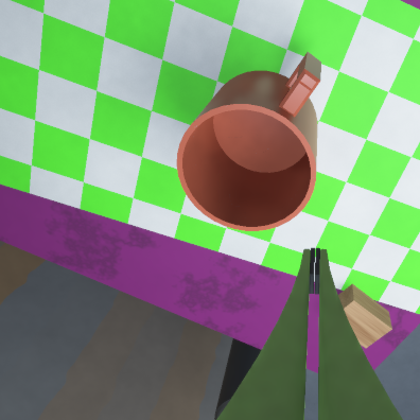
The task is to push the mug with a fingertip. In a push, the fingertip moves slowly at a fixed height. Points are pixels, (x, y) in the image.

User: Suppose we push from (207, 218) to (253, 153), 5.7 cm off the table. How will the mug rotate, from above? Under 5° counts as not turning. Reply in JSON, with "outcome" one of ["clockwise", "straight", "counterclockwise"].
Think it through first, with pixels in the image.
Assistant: In the image, it goes mostly up.
The center of mass is at (262, 136). Projected to the push's height, it's at (259, 145).
The push's line passes through the center of mass.
Pushing up, through the center of mass, slides it with almost no turn.
Answer: {"outcome": "straight"}
